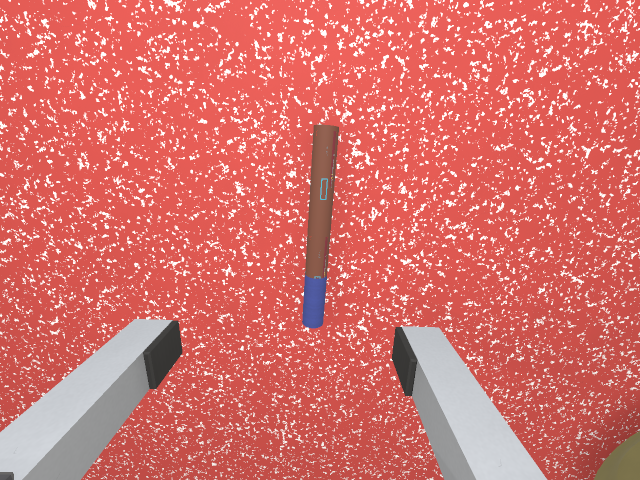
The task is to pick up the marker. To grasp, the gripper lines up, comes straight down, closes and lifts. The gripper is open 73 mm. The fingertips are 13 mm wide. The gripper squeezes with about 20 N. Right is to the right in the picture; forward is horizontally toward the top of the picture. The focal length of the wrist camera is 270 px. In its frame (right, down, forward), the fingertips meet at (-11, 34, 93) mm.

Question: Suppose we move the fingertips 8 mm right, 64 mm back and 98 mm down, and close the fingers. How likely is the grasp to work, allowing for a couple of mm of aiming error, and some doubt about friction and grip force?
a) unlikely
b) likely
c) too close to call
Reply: a

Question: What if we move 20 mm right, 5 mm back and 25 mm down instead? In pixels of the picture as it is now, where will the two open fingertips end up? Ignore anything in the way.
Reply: (257, 310) and (424, 315)

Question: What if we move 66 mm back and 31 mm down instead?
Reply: (229, 409) and (368, 412)

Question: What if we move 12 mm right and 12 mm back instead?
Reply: (221, 366) and (425, 372)

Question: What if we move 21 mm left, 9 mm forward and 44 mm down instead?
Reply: (179, 265) and (328, 269)
